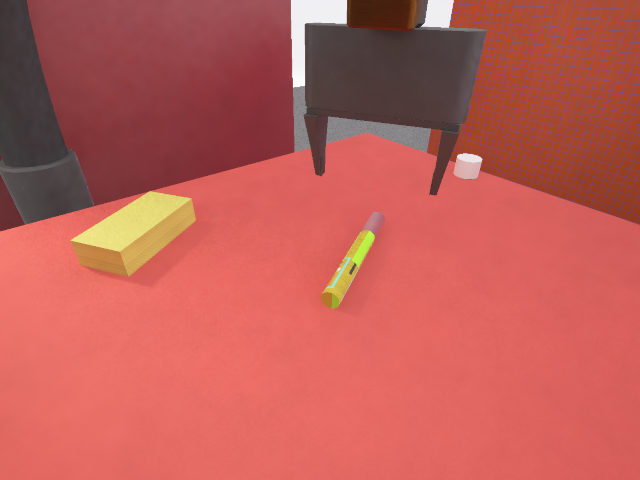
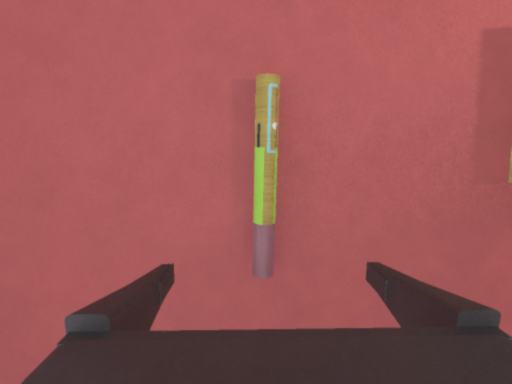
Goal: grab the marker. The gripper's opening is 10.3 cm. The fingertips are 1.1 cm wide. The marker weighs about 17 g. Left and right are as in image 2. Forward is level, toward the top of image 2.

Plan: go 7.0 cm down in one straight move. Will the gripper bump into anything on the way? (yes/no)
yes
